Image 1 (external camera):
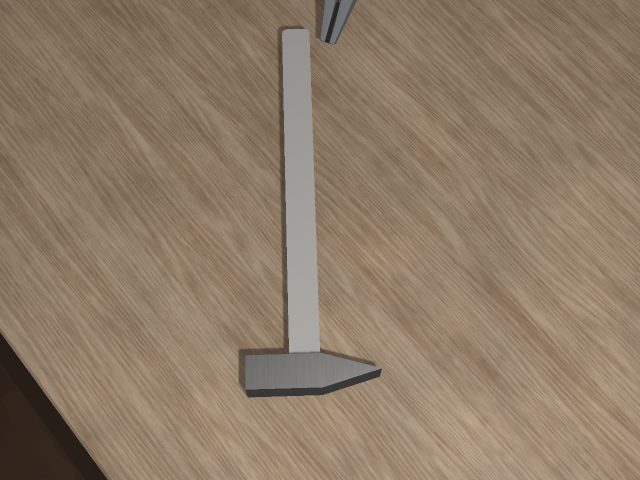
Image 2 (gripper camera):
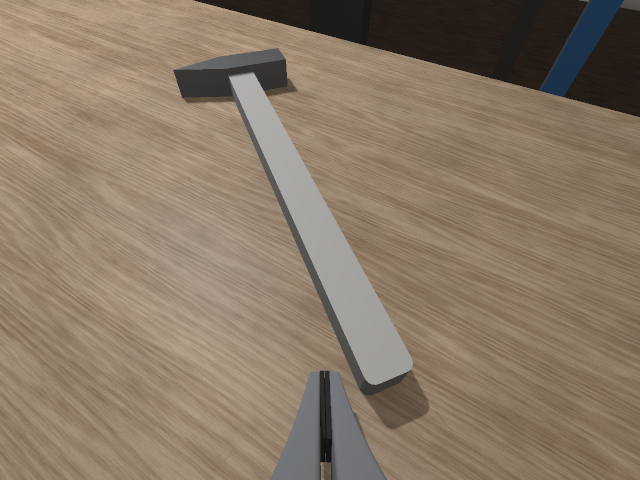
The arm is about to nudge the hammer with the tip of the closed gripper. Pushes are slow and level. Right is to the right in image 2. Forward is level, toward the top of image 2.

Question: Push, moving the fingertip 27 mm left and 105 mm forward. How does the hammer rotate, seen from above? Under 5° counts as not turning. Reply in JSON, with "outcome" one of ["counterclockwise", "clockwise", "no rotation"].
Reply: {"outcome": "no rotation"}

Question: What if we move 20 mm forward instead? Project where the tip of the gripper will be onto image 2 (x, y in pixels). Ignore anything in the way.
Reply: (323, 330)

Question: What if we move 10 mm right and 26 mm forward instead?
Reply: (347, 317)

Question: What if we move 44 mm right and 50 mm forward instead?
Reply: (417, 270)

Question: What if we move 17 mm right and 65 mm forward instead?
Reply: (357, 244)

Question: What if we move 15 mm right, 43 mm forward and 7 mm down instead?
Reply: (355, 289)
